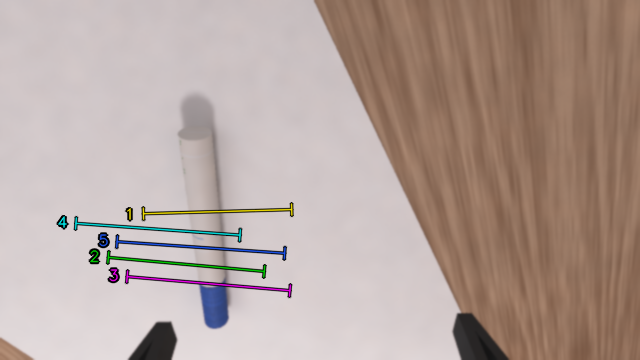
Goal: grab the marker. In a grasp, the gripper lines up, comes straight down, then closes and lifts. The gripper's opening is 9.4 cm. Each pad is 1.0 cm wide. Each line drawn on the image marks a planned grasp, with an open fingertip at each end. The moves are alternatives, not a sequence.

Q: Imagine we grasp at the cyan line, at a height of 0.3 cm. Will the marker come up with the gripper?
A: Yes.

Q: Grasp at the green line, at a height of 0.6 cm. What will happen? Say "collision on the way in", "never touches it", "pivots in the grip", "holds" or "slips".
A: holds
